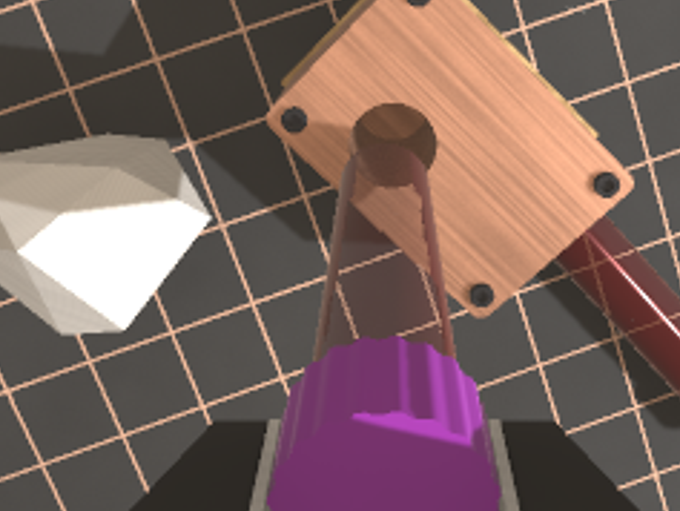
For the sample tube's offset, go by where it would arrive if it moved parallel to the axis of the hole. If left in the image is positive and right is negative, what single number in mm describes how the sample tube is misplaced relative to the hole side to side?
+1.7 mm
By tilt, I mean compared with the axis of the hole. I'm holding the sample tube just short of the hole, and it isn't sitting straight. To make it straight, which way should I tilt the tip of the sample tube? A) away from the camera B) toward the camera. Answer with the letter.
A
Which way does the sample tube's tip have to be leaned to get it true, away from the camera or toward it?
Away
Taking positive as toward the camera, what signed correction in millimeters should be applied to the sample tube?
+6.6 mm
